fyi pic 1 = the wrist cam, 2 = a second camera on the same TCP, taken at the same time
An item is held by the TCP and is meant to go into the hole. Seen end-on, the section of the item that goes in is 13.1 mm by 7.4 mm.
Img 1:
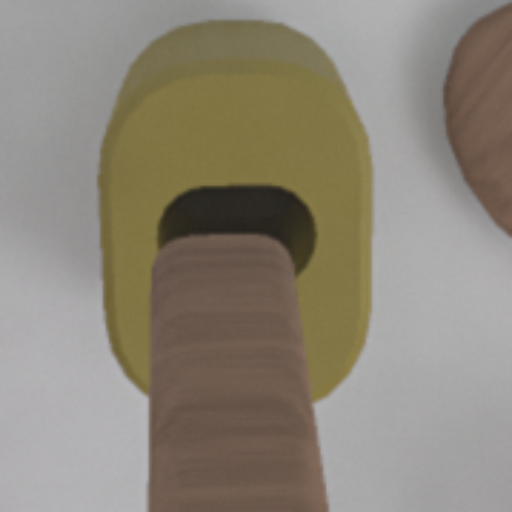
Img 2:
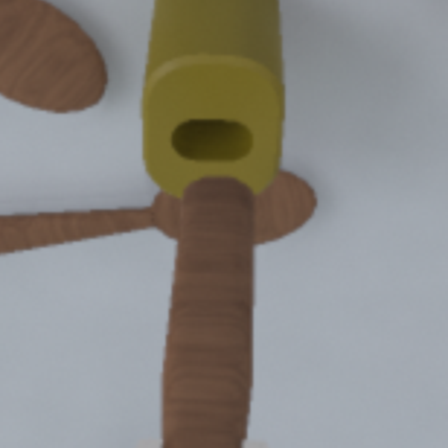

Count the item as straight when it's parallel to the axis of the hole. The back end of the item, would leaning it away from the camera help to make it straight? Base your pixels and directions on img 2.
Yes
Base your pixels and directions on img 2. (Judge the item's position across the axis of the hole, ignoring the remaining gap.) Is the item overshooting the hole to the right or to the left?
right
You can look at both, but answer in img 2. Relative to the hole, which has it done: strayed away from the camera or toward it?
away
